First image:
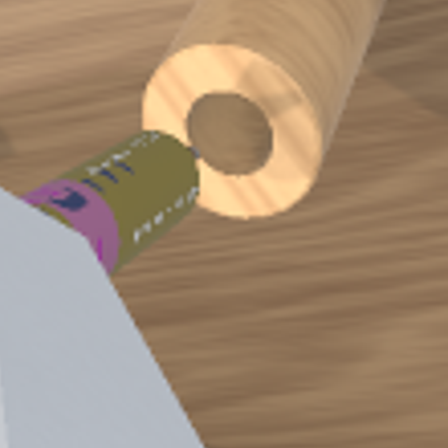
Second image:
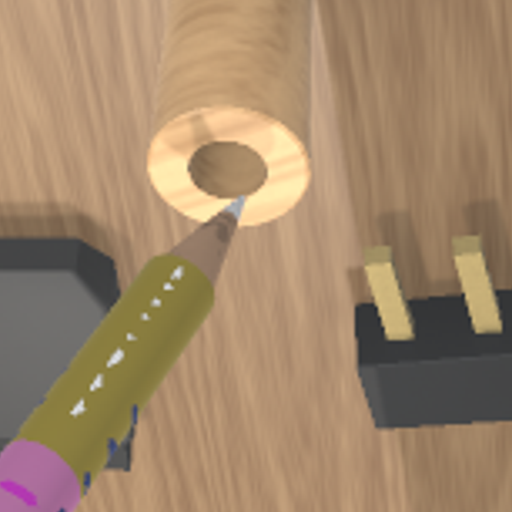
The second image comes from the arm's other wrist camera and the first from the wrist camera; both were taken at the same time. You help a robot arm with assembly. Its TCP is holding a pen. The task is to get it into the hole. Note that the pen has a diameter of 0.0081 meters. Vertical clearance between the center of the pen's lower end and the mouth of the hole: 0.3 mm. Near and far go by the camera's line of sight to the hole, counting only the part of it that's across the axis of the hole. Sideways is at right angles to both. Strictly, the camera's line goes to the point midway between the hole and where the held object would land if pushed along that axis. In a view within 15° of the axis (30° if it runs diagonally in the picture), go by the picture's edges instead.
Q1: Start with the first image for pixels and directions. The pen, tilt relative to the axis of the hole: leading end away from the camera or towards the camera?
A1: Away
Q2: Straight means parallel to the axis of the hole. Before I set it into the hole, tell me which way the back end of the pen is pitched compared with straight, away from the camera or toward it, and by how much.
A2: Toward the camera by 20°
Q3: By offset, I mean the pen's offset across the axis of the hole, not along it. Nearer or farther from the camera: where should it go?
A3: nearer
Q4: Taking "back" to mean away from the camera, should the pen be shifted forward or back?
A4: forward
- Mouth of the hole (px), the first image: (229, 133)
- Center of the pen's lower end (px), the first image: (195, 152)
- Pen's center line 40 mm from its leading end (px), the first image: (93, 219)
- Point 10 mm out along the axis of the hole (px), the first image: (203, 185)
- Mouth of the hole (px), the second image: (227, 170)
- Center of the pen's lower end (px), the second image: (242, 198)
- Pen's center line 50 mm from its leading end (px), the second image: (31, 489)
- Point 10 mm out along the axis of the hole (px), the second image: (222, 232)
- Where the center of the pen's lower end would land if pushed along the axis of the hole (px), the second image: (242, 196)
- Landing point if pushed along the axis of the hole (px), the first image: (195, 150)
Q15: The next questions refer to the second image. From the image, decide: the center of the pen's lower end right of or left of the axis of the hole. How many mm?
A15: Right, 2 mm
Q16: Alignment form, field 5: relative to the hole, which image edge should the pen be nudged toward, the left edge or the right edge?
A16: Left edge
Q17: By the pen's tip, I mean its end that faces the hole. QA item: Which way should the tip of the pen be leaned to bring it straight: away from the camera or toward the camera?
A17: The tip should be leaned 6° toward the camera.
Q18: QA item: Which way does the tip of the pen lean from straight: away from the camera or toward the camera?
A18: The tip leans 6° away from the camera.
